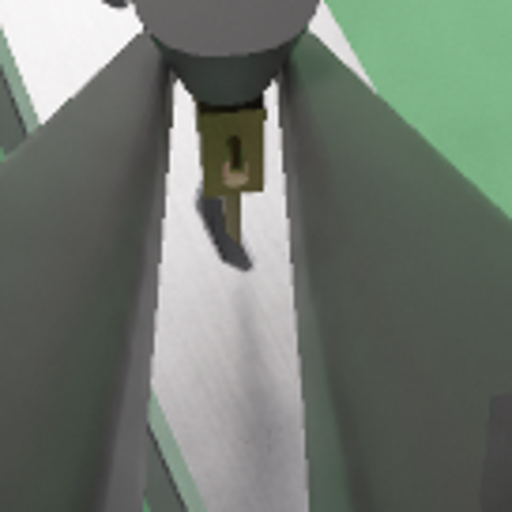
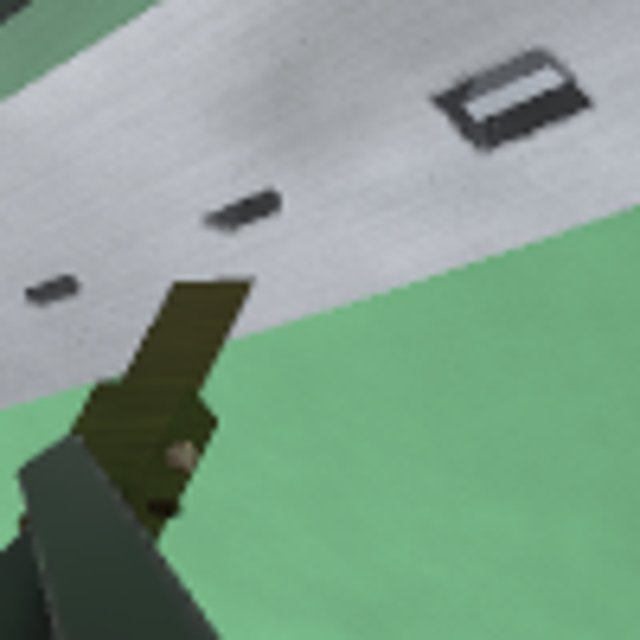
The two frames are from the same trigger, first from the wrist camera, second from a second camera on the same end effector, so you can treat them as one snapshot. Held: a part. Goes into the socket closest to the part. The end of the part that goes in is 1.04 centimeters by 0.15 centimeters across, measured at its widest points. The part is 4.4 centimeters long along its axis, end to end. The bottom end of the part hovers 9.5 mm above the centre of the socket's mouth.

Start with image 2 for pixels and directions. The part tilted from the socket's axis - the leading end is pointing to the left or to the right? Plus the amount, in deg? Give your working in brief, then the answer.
Leading end at (217, 284)
30 mm back along its center line: (78, 547)
If it were straight, that would be at (64, 543)
The difference has a component of 13.6 px to the right
At about 11.25 px/mm, that's 13.6 / 11.25 = 1.2 mm
Its tail end leans asin(1.2 / 30) = 2° that way, so its leading end points to the left
Answer: Left, 2°

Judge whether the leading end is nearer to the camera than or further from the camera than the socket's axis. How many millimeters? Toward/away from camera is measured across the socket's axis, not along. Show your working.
Image 2: leading end at (217, 284), socket at (245, 215)
Image 1: leading end at (228, 202), socket at (221, 226)
Let g be the gap along the axis, d the offset away from image 2's camera, and s the offset to the right in image 2
s ≈ 0.9 mm
In image 2 it looks 6.9 mm out along the axis: 0.84 g + 0.55 d = 6.9
In image 1 it looks 0.8 mm across the axis (right is positive): -0.73 d - 0.68 s = 0.8
Solving: g = 9.5 mm, d = -1.9 mm
Answer: Nearer, 1.9 mm

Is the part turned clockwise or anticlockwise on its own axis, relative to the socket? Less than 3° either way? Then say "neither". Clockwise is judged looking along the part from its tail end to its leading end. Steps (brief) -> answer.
Across its leading end, its midline runs from (213, 280) to (220, 289)
Matched to the socket, that would run from (212, 280) to (222, 289)
So it's rolled about 17° clockwise
Answer: Clockwise

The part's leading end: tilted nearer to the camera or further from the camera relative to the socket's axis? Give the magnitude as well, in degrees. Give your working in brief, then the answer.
If it were straight, the part would be seen about 59° from end-on
It's seen about 58° from end-on
Its tail end leans 59 - 58 = 1° nearer to the camera, so its leading end points further from the camera
Answer: Further, 1°
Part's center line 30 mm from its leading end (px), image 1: (225, 55)
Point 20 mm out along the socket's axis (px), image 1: (220, 136)
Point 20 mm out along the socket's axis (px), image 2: (155, 374)
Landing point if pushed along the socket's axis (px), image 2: (257, 210)
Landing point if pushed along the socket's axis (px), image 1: (228, 241)

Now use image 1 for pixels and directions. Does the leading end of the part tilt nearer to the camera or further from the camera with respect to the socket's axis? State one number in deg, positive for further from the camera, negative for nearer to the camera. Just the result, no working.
3

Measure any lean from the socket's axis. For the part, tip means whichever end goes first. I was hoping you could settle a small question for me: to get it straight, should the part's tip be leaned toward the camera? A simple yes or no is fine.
Yes
